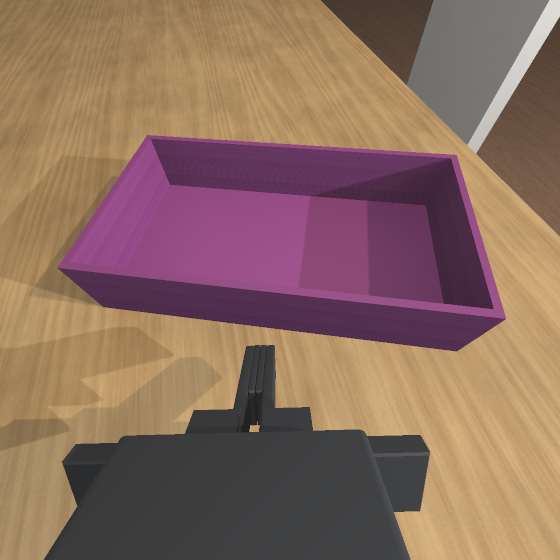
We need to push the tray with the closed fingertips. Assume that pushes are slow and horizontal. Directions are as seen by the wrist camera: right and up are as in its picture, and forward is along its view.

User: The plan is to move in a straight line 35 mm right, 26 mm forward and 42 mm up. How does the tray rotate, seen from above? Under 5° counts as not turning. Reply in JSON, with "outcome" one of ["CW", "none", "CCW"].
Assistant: {"outcome": "CCW"}

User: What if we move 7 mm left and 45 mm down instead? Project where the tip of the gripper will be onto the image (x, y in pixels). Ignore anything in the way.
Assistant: (245, 461)
